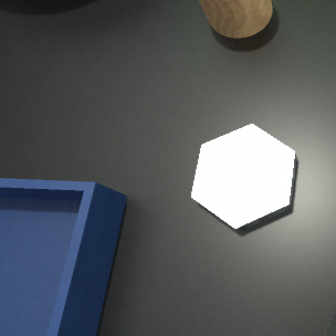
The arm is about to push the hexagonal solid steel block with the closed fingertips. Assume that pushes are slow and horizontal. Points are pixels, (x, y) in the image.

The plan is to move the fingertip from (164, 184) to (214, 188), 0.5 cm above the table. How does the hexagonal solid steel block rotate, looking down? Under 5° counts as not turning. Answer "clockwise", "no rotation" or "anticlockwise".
anticlockwise

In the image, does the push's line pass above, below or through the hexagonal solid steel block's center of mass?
Below it

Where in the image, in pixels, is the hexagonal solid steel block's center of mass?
(246, 176)

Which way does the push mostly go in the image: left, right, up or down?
right
